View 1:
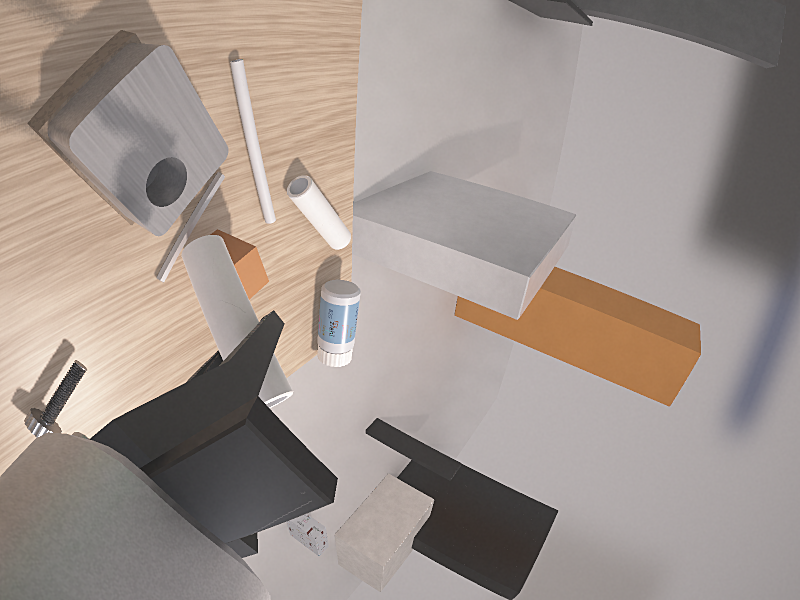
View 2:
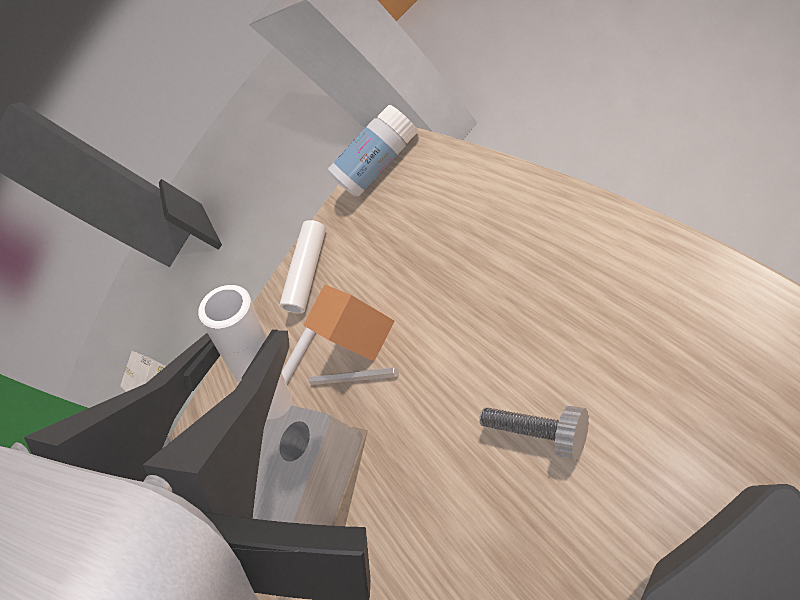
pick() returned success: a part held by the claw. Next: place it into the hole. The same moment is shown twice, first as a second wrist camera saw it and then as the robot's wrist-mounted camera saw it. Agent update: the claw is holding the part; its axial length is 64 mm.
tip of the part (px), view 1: (202, 248)
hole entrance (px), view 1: (167, 182)
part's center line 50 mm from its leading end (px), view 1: (253, 367)
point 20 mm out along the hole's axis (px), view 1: (195, 196)
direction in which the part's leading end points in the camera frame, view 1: [-0.49, -0.85, 0.19]
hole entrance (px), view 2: (294, 441)
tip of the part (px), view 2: (272, 400)
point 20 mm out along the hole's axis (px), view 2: (263, 426)
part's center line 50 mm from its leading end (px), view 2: (236, 331)
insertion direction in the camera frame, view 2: [0.55, 0.54, 0.64]
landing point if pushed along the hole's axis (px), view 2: (320, 426)
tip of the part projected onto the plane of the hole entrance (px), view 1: (158, 222)
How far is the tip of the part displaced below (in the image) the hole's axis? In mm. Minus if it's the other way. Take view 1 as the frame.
+16
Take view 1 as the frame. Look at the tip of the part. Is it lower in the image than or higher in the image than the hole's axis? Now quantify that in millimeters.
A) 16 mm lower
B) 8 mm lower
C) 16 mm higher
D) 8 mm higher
A
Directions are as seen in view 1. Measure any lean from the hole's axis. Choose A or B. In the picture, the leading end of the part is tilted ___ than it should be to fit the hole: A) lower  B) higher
B
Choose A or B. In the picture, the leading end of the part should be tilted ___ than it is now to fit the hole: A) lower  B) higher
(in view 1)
A
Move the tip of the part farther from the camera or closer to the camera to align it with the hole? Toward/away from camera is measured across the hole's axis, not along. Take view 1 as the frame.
closer
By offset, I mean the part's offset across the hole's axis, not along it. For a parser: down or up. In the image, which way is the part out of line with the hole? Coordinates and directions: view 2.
up
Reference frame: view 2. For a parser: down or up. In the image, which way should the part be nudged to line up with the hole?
down
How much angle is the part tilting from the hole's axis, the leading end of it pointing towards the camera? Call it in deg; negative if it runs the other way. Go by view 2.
-29.9
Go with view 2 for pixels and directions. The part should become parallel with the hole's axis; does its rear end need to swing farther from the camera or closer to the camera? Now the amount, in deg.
farther, 29.9 deg
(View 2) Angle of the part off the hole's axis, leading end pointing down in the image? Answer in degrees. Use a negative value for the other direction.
+15.3
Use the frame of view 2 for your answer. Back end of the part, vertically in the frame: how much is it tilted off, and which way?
15.3°, up
